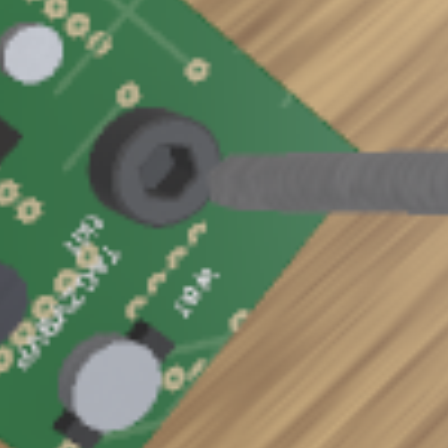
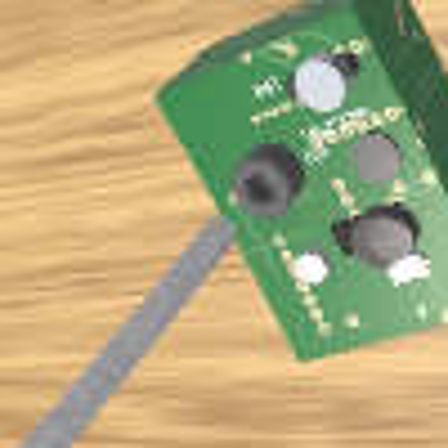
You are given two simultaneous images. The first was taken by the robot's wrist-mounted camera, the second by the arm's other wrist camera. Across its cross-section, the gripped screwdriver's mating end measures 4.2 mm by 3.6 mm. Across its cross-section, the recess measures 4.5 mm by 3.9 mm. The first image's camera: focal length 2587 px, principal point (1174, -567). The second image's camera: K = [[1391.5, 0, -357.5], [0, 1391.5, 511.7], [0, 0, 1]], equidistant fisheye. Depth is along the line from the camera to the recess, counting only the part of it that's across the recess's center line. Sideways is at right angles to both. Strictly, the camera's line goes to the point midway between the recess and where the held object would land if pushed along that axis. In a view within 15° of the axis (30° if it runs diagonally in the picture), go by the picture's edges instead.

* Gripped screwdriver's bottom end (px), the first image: (231, 182)
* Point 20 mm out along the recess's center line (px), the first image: (266, 213)
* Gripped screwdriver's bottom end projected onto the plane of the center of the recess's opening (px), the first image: (178, 160)
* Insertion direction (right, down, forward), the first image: [-0.65, 0.06, 0.76]
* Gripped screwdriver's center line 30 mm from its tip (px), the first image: (410, 182)
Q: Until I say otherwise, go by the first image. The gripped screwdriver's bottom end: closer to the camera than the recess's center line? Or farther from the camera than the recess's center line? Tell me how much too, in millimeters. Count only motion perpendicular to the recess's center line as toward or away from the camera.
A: Farther, 0.3 mm
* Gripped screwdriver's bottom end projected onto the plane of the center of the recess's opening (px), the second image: (253, 192)
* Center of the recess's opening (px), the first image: (169, 172)
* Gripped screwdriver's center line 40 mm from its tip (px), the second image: (63, 425)
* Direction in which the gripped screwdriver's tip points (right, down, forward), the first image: [-0.67, 0.21, 0.71]
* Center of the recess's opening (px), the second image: (260, 190)
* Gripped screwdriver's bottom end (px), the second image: (223, 228)
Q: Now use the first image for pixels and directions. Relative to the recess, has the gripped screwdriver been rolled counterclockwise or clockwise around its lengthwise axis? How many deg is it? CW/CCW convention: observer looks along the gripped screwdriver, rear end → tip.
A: Clockwise, 10°
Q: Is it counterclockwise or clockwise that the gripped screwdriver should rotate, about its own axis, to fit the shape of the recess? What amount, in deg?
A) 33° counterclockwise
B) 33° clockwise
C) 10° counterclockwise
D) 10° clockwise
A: C
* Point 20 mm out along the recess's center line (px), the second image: (204, 258)
